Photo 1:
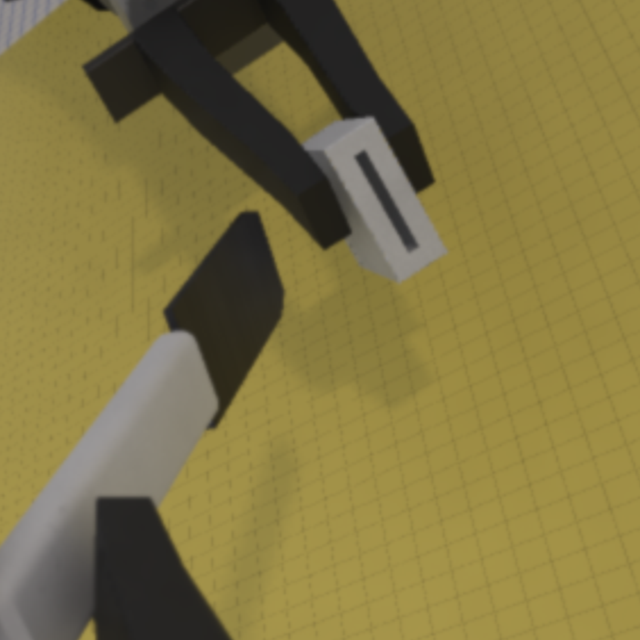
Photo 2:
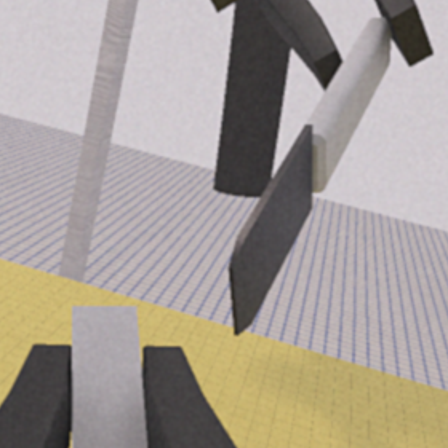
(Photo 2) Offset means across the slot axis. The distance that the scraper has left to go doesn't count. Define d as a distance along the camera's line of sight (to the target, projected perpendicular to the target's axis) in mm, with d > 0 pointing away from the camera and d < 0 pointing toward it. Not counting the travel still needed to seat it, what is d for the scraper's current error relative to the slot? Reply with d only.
-2.2

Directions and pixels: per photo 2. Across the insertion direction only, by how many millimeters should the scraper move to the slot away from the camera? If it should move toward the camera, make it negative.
+2.2 mm

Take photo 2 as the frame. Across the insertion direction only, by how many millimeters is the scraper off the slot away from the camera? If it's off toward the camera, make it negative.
-2.2 mm

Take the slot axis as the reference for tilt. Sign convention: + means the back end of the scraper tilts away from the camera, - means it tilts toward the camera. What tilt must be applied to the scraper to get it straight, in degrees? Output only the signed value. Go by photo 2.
-7

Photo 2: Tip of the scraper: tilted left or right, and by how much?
Left by 27°

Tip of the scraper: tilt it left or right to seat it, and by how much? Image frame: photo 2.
Right by 27°

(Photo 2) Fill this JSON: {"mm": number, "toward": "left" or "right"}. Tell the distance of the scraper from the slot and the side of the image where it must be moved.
{"mm": 31.7, "toward": "left"}

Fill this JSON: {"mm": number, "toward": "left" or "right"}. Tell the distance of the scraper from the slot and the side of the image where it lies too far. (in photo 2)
{"mm": 31.7, "toward": "right"}
